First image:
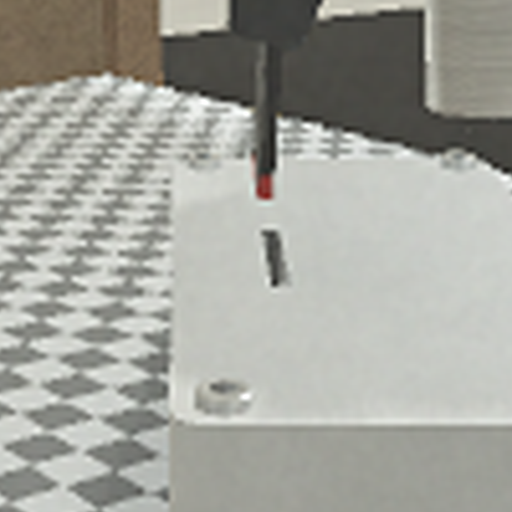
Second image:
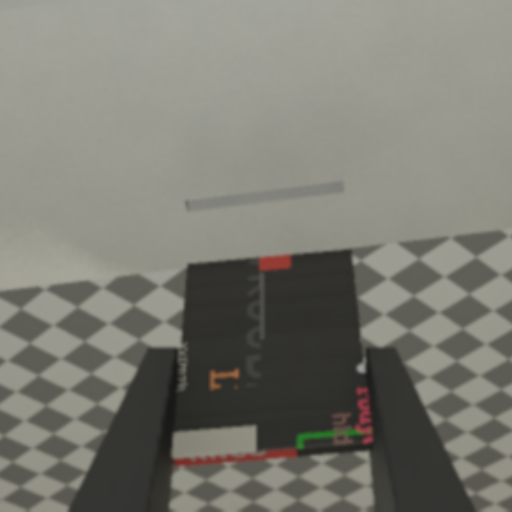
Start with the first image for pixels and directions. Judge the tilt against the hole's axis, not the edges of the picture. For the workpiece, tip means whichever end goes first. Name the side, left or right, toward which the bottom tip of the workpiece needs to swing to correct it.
right
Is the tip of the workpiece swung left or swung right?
It's swung left.
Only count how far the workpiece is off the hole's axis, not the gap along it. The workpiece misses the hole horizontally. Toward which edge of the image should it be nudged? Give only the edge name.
right
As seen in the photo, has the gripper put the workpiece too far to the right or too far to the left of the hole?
It has put it too far to the left.
